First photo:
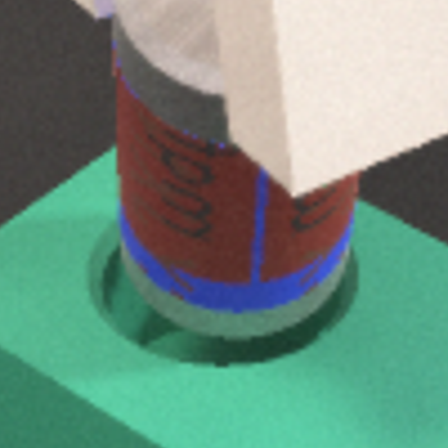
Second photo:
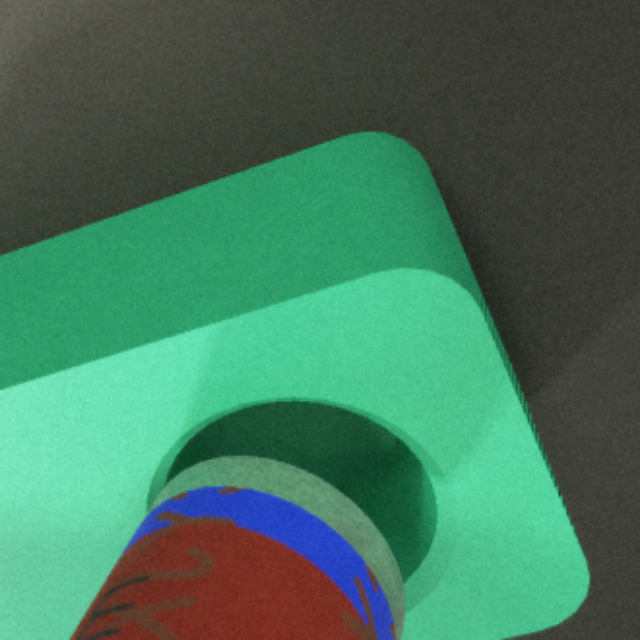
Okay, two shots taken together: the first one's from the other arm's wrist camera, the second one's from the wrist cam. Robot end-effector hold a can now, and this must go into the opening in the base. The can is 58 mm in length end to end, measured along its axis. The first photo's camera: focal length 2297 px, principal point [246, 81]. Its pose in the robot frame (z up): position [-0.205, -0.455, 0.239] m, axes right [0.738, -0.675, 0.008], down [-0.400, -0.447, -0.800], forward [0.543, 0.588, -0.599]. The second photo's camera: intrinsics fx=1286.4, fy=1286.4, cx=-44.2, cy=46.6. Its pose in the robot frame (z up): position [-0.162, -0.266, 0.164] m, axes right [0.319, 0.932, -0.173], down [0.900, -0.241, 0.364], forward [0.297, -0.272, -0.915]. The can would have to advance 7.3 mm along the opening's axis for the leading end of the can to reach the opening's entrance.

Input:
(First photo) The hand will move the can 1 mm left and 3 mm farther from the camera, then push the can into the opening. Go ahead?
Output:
No. Swing the can's tail end 18 deg farther from the camera, pivoting on its leading end. Then make that move, and push it straight in.
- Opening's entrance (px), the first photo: [222, 271]
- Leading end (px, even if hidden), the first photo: [234, 244]
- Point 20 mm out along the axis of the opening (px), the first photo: [222, 154]
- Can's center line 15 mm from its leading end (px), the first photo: [237, 182]
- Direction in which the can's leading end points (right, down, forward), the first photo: [-0.03, 0.57, 0.82]
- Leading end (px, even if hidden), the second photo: [273, 565]
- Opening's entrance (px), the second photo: [298, 523]
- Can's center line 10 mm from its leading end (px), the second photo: [250, 618]
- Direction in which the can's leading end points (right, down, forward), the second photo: [0.46, -0.23, 0.86]
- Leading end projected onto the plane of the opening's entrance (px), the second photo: [270, 521]
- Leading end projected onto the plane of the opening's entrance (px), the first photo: [233, 286]
